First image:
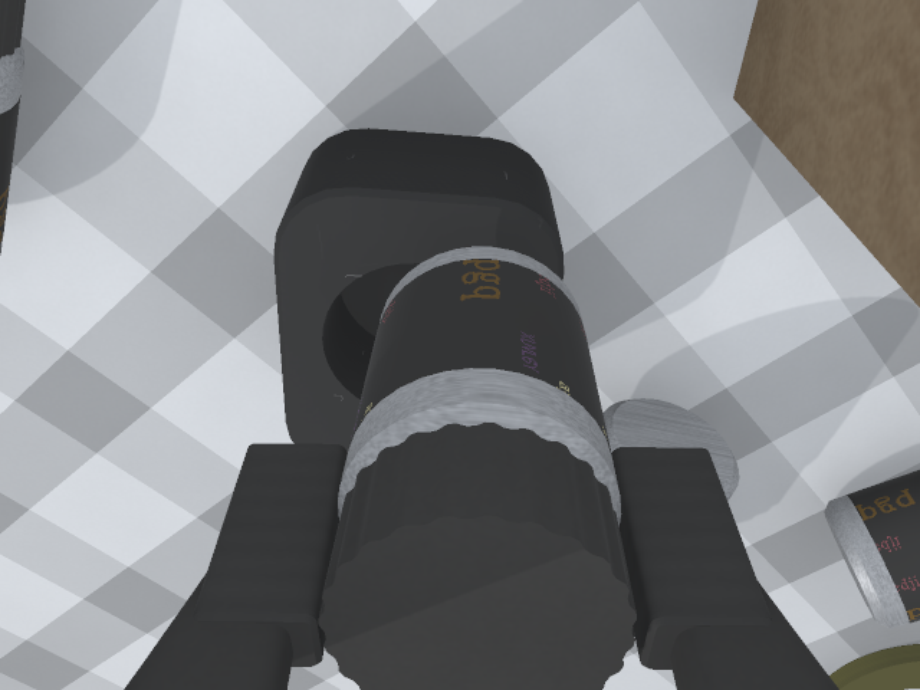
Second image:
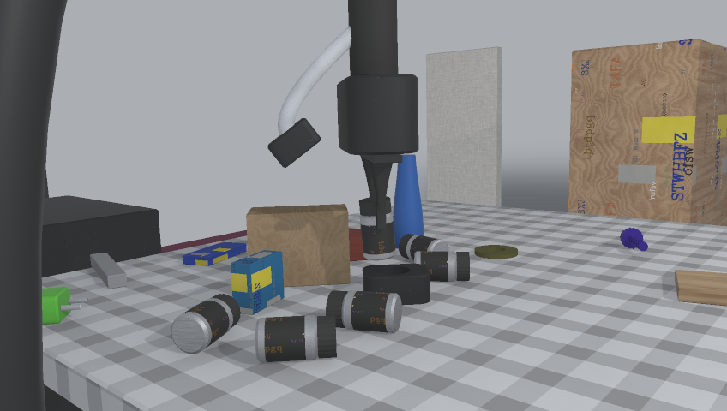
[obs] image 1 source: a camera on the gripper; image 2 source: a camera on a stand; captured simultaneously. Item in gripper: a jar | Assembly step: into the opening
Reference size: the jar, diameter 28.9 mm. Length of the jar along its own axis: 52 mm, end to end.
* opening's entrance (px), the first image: (416, 345)
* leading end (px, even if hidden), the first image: (481, 333)
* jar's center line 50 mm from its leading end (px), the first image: (477, 617)
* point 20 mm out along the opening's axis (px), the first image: (409, 427)
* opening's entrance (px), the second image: (392, 270)
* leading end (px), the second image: (380, 256)
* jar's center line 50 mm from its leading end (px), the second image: (374, 201)
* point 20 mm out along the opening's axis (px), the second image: (392, 247)
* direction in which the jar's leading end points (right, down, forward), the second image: [0.10, 0.98, 0.18]
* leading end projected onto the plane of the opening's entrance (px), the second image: (380, 267)
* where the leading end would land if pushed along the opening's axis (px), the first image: (479, 295)
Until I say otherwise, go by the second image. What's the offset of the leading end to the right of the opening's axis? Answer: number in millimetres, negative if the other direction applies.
-11.0
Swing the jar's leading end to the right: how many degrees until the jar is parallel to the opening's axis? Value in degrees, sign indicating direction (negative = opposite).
-4
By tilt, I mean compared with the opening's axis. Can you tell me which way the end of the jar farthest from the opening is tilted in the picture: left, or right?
Left
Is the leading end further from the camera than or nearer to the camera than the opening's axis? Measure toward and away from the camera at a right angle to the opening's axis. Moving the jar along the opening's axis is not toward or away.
further
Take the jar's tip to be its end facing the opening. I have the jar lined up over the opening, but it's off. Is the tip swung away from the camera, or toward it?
Away from the camera.
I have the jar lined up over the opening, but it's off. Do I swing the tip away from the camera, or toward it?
Toward the camera.
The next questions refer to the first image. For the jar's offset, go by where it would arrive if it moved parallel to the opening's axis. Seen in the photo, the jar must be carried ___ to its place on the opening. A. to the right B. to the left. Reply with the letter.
B
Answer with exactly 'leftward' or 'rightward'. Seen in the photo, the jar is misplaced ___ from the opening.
rightward
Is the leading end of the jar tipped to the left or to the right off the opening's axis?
right
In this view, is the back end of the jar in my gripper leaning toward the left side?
Yes
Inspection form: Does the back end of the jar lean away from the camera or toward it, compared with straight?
The back end leans 4° toward the camera.
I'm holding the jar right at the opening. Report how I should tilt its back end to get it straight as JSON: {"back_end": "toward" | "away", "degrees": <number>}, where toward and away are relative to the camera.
{"back_end": "away", "degrees": 4}
